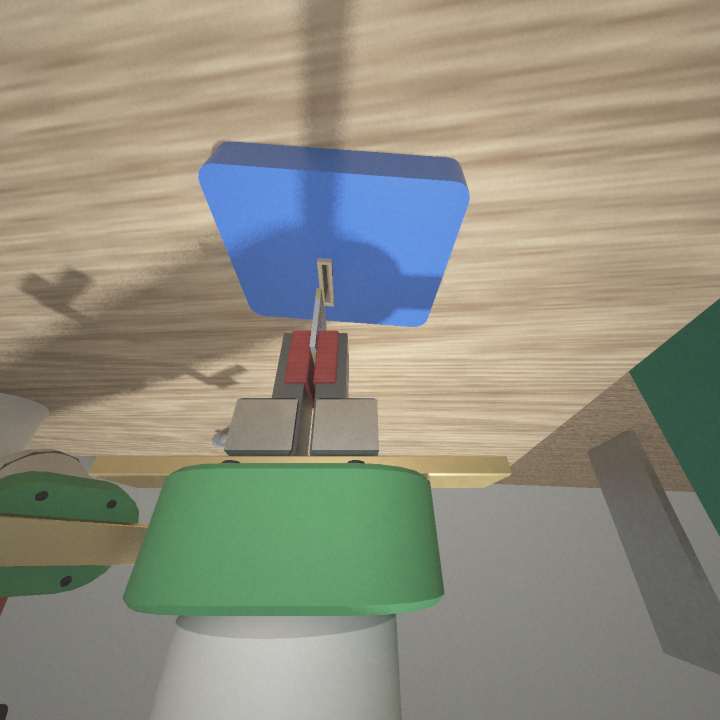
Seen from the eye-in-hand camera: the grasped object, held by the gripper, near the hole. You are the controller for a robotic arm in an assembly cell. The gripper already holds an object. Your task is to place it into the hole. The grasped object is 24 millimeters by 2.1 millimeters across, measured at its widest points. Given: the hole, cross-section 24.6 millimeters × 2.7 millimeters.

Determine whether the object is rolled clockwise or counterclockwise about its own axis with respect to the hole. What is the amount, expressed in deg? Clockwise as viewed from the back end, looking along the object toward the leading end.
Counterclockwise, 2°

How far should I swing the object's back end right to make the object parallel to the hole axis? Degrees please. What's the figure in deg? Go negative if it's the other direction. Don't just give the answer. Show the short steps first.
Leading end at (322, 307)
10 mm back along its center line: (320, 323)
If it were straight, that would be at (319, 322)
The difference has a component of 1.4 px right
At about 2.21 px/mm, that's 1.4 / 2.21 = 0.6 mm
Its back end leans asin(0.6 / 10) = 3° that way, so its leading end points left
Answer: -3

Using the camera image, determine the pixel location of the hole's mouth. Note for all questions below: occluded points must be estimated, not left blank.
(326, 286)

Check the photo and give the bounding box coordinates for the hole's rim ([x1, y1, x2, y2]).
[321, 265, 329, 303]

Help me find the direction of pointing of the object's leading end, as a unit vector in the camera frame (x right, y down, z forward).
[0.00, -0.83, 0.55]

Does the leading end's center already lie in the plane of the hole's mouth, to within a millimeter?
No

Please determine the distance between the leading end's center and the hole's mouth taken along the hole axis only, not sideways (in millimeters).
14.6 mm

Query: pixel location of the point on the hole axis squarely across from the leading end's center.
(322, 306)
